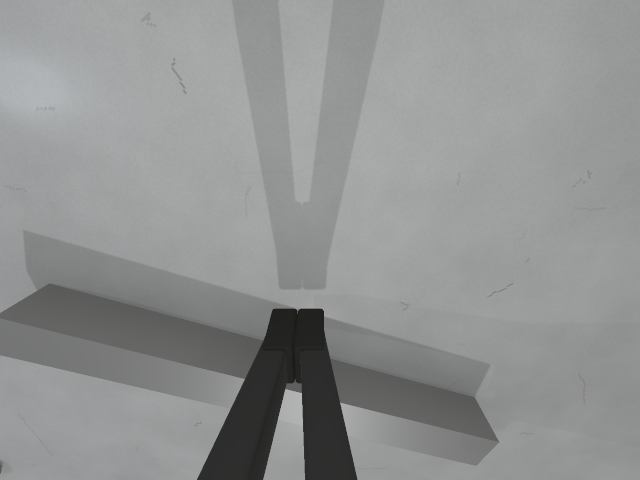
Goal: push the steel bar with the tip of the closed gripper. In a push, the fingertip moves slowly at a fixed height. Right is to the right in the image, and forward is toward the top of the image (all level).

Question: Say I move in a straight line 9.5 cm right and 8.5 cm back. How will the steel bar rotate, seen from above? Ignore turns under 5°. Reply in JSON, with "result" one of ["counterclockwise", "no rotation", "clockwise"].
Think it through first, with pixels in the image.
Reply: The push goes from (298, 325) to (484, 453).
In the image, it goes mostly right.
The center of mass is at (274, 379). Projected to the push's height, it's at (273, 385).
The push's line passes above the center of mass.
Pushing right, above the center of mass, turns it clockwise.
Answer: {"result": "clockwise"}

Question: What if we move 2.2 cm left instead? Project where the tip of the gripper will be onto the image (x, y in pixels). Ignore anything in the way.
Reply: (243, 324)

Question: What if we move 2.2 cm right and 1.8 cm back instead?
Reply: (350, 357)
